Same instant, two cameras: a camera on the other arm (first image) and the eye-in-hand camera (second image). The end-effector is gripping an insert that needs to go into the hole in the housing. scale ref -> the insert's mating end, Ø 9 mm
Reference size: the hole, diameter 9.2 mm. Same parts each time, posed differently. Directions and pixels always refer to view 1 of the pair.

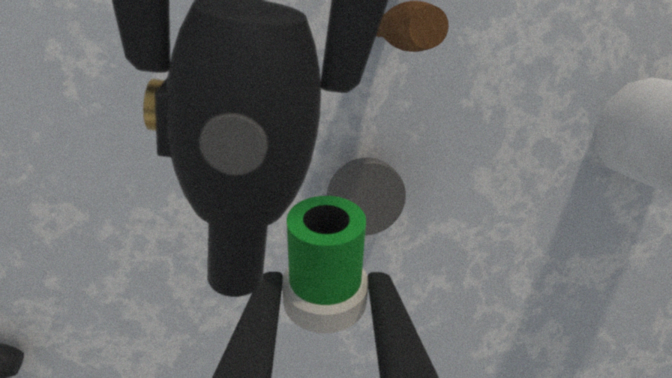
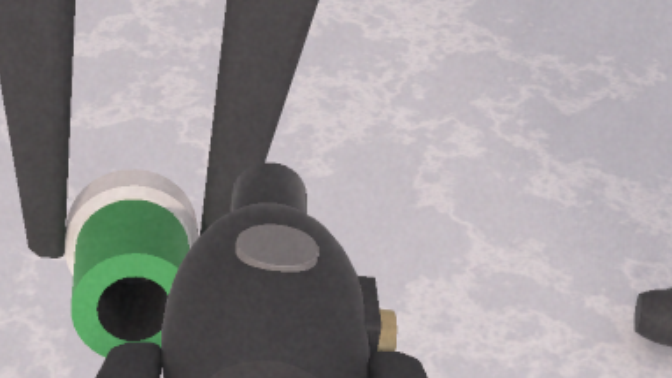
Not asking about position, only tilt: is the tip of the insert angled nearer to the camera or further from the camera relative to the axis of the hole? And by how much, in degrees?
Nearer, 3°

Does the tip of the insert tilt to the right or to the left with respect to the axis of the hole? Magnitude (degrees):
Left, 8°

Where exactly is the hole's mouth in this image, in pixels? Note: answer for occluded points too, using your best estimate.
(326, 219)

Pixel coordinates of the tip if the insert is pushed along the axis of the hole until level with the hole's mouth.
(235, 281)

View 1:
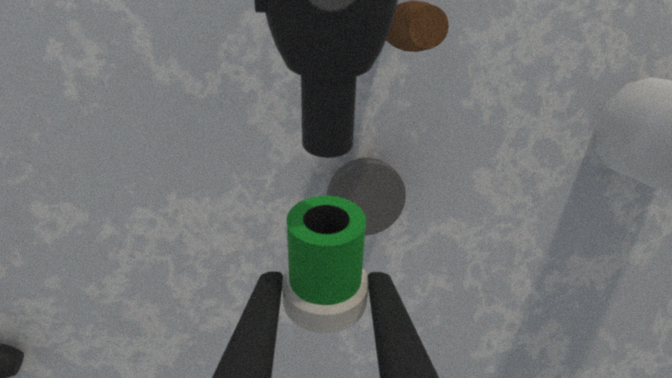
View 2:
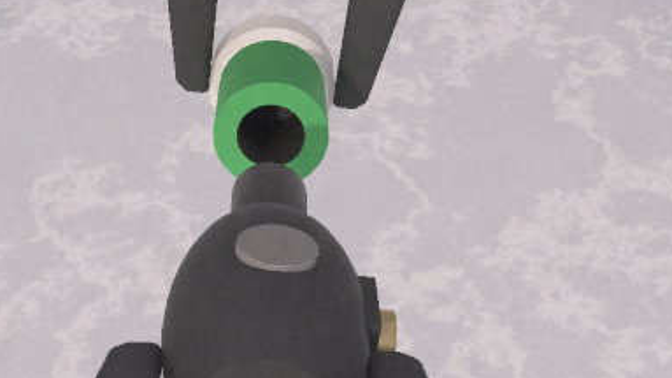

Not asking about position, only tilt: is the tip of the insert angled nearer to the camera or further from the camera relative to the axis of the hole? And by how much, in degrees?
0°

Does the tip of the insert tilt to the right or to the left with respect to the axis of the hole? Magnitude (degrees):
0°

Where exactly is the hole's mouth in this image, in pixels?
(326, 219)

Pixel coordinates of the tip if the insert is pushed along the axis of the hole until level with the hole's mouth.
(326, 219)

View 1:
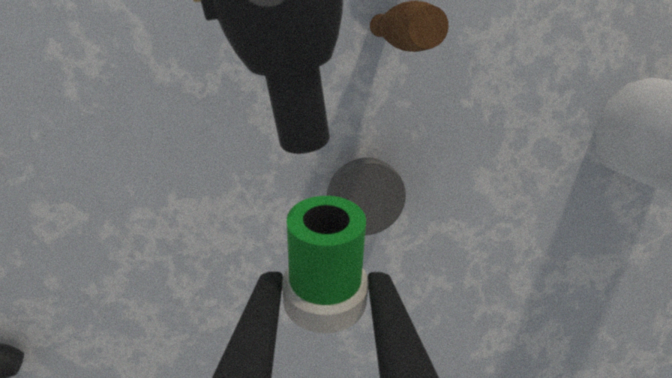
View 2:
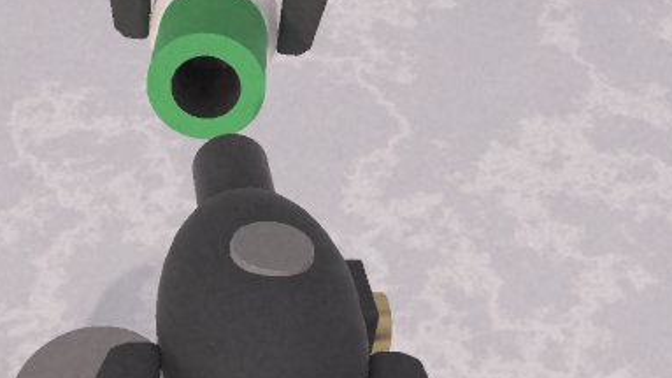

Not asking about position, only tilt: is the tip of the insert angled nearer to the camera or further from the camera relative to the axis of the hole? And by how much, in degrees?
Nearer, 2°

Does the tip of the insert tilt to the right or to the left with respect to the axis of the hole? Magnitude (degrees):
Right, 9°

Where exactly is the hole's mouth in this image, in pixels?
(326, 219)

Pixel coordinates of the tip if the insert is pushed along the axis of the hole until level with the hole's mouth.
(306, 214)

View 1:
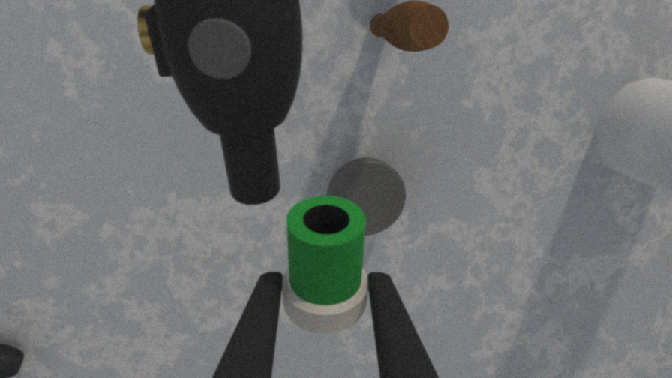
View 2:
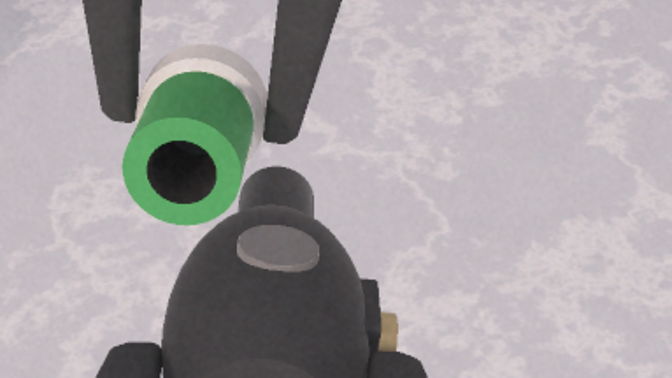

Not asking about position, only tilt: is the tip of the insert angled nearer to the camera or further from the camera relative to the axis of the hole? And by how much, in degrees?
Further, 1°

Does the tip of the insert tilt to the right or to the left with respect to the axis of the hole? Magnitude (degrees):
Right, 3°

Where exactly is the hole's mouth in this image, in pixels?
(326, 219)

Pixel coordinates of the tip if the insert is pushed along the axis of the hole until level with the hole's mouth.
(258, 228)

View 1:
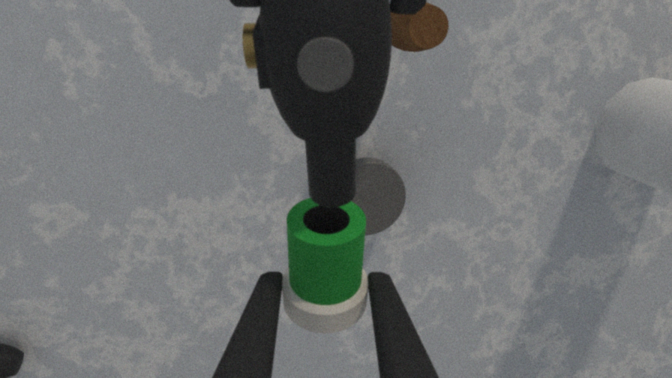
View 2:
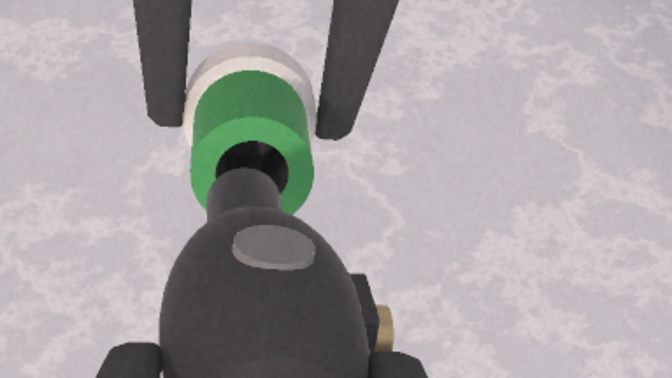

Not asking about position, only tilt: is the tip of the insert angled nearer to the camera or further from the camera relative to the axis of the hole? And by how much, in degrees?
Further, 1°

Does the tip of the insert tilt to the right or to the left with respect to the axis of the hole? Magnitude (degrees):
Right, 3°

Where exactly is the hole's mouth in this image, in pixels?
(326, 219)

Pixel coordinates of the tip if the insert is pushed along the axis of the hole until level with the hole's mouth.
(332, 216)

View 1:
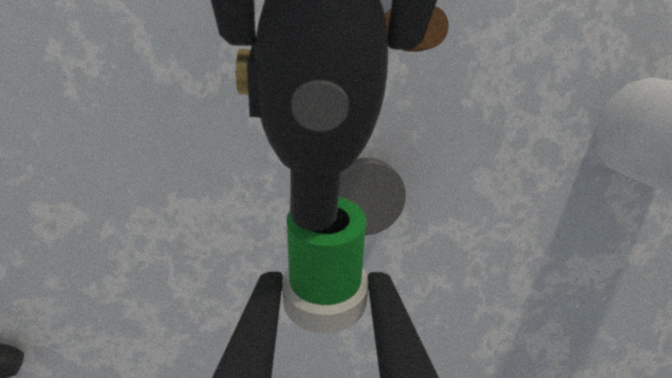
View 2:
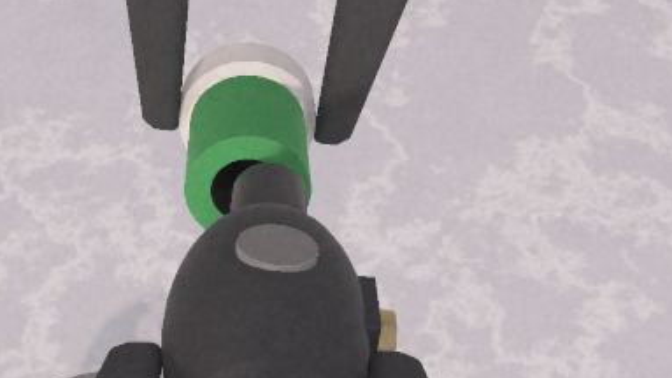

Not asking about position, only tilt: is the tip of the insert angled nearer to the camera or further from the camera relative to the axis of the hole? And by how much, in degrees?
Further, 5°

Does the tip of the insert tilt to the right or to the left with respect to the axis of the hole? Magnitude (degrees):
Left, 2°

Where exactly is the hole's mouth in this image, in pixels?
(326, 219)

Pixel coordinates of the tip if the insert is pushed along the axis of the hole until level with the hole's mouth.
(313, 222)
